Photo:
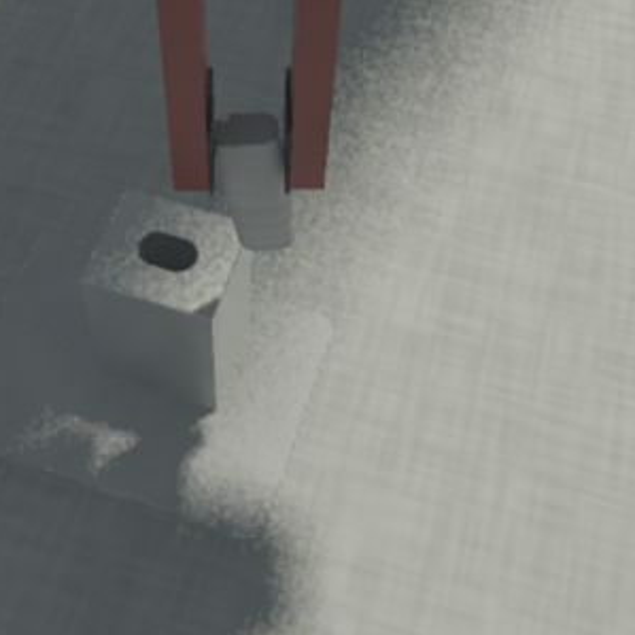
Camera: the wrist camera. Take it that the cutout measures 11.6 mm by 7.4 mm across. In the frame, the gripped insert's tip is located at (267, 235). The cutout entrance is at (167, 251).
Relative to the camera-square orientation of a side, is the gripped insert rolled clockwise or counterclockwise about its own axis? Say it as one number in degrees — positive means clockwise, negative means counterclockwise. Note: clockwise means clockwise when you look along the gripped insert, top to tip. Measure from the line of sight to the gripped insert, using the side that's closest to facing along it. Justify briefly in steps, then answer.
Across its tip, its midline runs from (238, 237) to (296, 233)
Square to the camera, that would run from (238, 241) to (296, 228)
So it's rolled about 10° clockwise
So: +10
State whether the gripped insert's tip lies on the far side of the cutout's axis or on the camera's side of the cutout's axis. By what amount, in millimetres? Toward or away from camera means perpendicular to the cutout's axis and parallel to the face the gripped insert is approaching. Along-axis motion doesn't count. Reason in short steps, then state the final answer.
Tip at (267, 235), cutout at (167, 251)
Gap along the axis ≈ 19.8 mm
Pushed straight in, it lands at (266, 292)
Its miss has a component of 46.6 px towards the camera
Scale that way ≈ 4.68 px/mm
Offset = 46.6 / 4.68 = 10.0 mm
So: 10.0 mm to the camera's side
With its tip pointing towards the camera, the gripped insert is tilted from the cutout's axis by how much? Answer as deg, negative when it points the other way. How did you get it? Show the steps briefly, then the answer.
Tip at (267, 235)
30 mm back along its center line: (248, 146)
If it were straight, that would be at (269, 130)
The difference has a component of 14.1 px towards the camera
At about 5.35 px/mm, that's 14.1 / 5.35 = 2.6 mm
Its top leans asin(2.6 / 30) = 5° that way, so its tip points away from the camera
So: -5
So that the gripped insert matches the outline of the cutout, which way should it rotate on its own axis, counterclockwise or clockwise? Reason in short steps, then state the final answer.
Across its tip, its midline runs from (238, 237) to (296, 233)
Matched to the cutout, that would run from (240, 228) to (295, 242)
So it's rolled about 20° counterclockwise
So: clockwise
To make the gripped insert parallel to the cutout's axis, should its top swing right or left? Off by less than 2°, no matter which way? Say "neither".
right
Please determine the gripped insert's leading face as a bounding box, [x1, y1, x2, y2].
[238, 219, 296, 251]
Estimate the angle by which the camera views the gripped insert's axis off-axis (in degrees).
27
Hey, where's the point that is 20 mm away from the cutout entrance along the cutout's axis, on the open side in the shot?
(161, 191)
